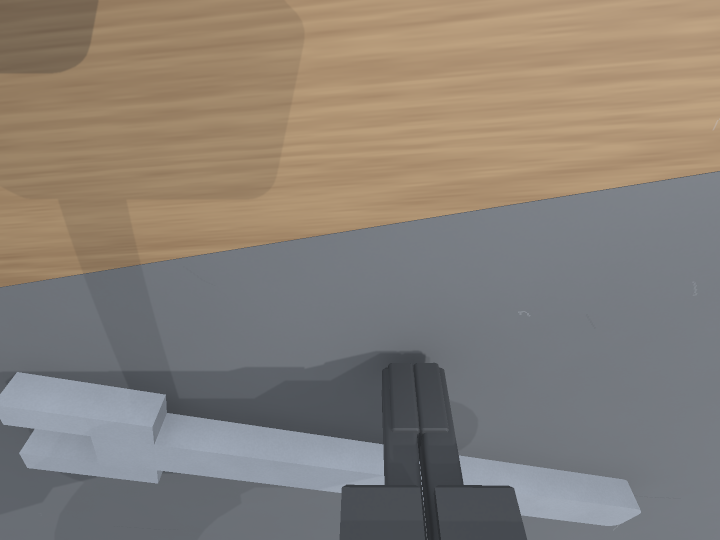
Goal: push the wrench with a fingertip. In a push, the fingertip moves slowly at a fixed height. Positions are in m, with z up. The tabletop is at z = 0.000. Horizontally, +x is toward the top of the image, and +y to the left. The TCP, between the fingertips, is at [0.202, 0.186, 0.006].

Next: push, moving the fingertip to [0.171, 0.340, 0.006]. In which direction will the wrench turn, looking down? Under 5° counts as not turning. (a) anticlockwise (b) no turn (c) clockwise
a
